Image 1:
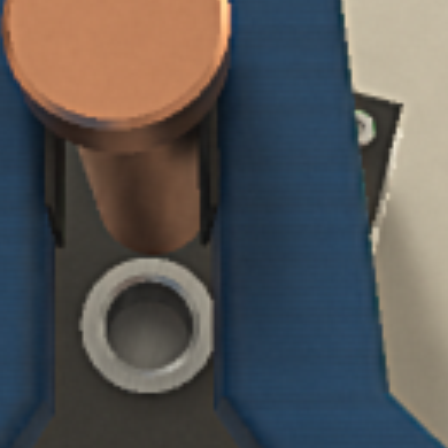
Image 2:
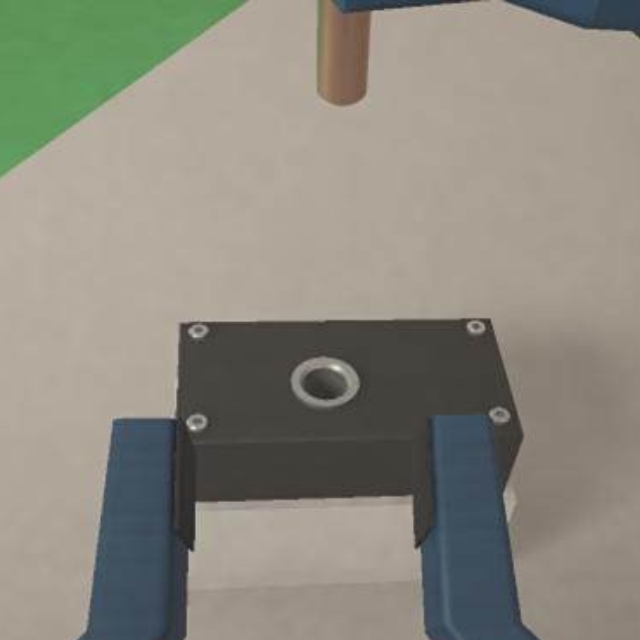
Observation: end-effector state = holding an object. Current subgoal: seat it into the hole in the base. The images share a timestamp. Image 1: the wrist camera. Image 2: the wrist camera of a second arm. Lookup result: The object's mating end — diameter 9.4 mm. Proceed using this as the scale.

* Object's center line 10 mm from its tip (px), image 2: [343, 43]
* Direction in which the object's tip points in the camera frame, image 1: [0.04, 0.32, 0.95]
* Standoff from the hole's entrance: 77.5 mm
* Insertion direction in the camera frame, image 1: [-0.02, 0.26, 0.97]
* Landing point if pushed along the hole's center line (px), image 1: [148, 316]
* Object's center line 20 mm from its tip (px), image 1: [140, 135]
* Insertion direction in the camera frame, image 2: [-0.06, 0.62, 0.78]
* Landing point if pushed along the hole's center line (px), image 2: [321, 382]
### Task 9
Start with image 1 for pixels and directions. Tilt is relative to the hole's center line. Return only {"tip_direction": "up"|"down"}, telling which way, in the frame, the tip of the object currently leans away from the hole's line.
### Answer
{"tip_direction": "down"}
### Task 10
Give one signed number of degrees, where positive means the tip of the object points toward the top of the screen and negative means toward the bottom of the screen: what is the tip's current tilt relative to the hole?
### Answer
-4
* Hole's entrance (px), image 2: [325, 381]
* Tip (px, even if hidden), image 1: [154, 203]
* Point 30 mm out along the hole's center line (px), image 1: [150, 292]
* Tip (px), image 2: [341, 94]
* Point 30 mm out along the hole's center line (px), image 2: [332, 290]
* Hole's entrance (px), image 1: [148, 324]
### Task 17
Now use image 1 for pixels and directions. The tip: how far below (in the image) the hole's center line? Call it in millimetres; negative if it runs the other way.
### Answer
-1.1
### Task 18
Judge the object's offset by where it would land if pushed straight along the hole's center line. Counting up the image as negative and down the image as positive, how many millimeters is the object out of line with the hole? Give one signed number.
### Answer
-1.1 mm
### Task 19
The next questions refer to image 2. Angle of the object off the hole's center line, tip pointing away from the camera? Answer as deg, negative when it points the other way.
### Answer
5
